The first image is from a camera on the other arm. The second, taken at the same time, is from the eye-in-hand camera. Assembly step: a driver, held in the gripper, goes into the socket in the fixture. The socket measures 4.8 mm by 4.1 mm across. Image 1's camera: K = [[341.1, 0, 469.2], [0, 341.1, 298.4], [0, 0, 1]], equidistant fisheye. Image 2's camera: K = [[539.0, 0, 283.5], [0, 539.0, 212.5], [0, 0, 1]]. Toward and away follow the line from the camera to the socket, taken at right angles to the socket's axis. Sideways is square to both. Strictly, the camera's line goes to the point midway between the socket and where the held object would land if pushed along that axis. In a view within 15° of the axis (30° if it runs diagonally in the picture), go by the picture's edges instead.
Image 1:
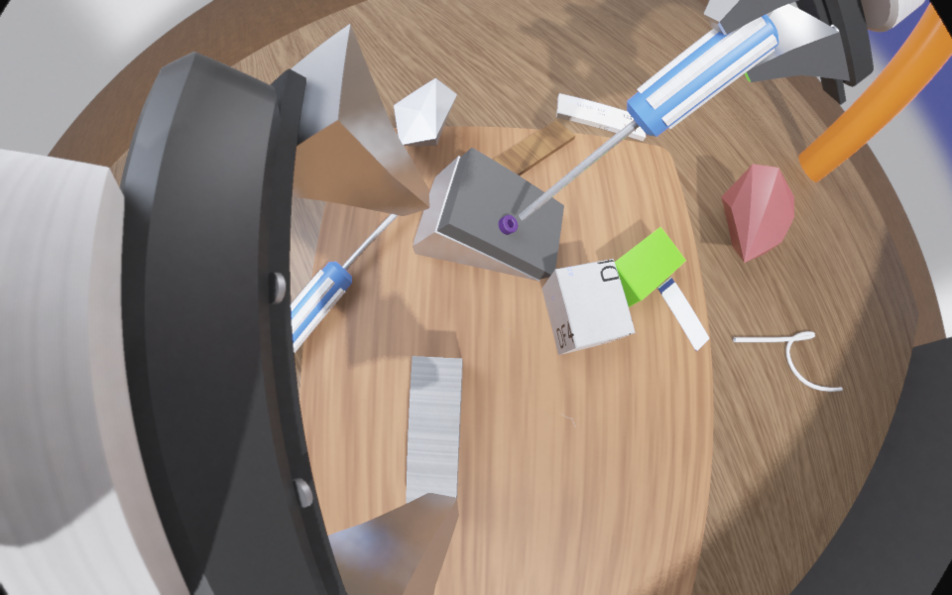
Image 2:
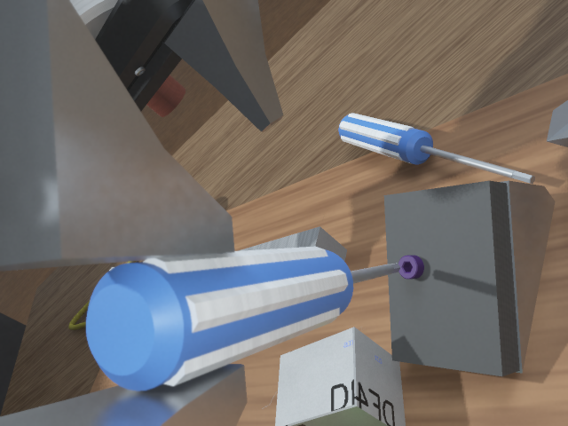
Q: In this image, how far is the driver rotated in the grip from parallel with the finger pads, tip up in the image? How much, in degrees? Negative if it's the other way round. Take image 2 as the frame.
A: 0
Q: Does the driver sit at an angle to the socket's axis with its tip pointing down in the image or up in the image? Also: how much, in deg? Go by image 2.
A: up, 3 degrees
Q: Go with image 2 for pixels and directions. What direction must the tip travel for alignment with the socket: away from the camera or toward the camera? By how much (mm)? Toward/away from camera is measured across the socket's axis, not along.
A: away, 0.6 mm
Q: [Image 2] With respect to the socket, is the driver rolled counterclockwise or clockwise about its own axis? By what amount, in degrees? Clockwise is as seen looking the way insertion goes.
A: Can't tell exactly from this view: probably between 2 degrees clockwise and 28 degrees counterclockwise. I'd look again from closer, or from another side.
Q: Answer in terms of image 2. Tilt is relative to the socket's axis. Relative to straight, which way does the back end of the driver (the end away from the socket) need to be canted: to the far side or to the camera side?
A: Far side
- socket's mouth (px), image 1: (511, 223)
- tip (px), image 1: (521, 217)
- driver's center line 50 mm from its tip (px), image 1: (594, 157)
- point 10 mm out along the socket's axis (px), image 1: (523, 218)
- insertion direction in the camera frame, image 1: [-0.51, 0.10, 0.85]
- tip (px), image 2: (395, 267)
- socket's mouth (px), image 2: (407, 267)
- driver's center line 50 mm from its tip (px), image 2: (354, 276)
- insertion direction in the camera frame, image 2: [0.75, 0.03, 0.66]
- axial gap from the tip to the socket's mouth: 8.4 mm
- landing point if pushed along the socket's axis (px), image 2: (408, 267)
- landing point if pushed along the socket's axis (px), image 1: (511, 222)
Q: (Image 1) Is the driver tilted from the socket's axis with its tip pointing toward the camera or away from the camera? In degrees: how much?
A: toward, 17 degrees
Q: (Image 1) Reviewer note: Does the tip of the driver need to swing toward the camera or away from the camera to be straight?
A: The tip needs to swing 17° away from the camera.
